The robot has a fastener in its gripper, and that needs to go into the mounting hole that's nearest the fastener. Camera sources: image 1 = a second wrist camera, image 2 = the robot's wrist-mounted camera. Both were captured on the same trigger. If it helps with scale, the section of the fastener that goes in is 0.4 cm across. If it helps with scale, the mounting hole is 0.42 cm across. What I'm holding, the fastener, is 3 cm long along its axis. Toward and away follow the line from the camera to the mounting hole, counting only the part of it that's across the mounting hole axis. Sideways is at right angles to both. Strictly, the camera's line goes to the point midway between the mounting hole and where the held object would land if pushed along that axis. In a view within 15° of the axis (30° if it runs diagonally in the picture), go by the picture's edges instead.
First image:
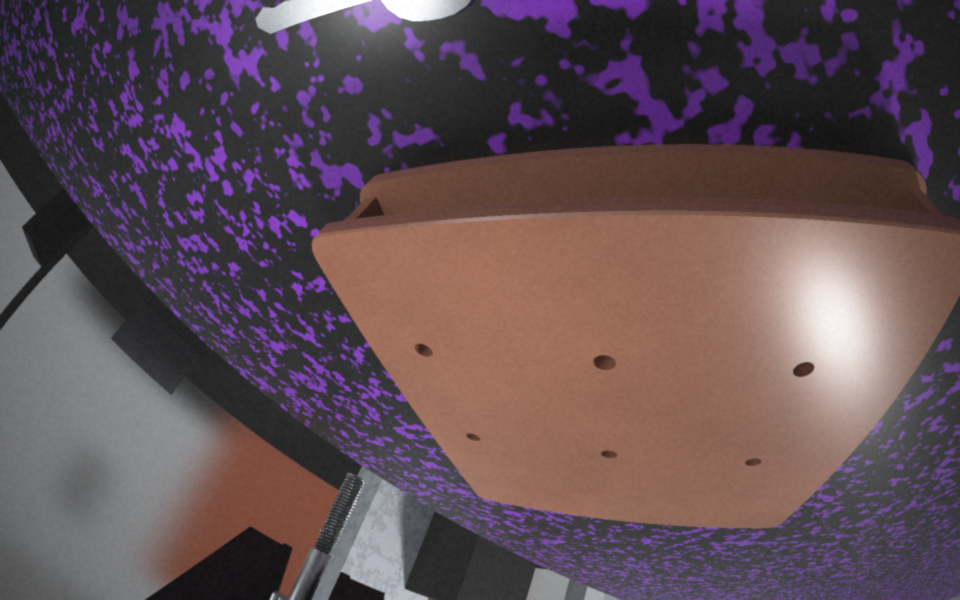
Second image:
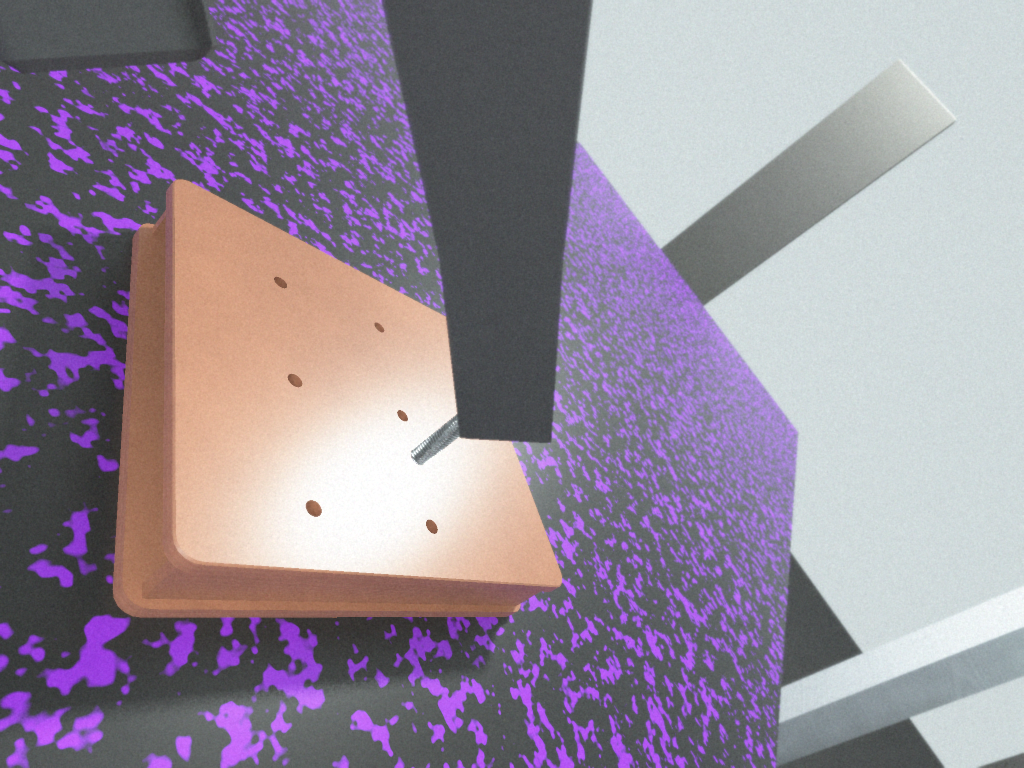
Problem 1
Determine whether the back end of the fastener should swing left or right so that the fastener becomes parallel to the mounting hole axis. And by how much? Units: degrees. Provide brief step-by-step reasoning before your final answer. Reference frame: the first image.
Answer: Tip at [356, 477]
20 mm back along its center line: [311, 572]
If it were straight, that would be at [311, 572]
The difference has a component of 0.0 px right
At about 5.81 px/mm, that's 0.0 / 5.81 = 0.0 mm
Its back end leans asin(0.0 / 20) = 0° that way
=> 0 degrees
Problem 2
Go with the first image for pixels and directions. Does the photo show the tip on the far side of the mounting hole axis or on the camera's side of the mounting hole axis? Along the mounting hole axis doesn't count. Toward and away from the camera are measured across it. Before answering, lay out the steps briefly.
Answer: The first image: tip at [356, 477], mounting hole at [423, 350]
The second image: tip at [417, 457], mounting hole at [313, 508]
Let g be the gap along the axis, d the offset away from the first image's camera, and s the offset to the right in the first image
s ≈ -0.7 mm
In the first image it looks 27.2 mm out along the axis: 0.85 g + 0.53 d = 27.2
In the second image it looks 5.3 mm across the axis (down is positive): 0.98 d - 0.21 s = 5.3
Solving: g = 28.7 mm, d = 5.3 mm
=> Far side
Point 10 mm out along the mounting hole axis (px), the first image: [404, 389]
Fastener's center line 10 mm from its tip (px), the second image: [451, 431]
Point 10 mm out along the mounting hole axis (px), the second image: [341, 485]
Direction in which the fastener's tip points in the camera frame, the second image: [-0.73, 0.57, 0.38]
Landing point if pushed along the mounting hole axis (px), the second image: [330, 525]
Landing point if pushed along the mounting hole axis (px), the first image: [414, 360]
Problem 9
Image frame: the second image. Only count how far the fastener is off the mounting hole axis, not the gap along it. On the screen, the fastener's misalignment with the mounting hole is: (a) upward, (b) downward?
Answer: (b) downward
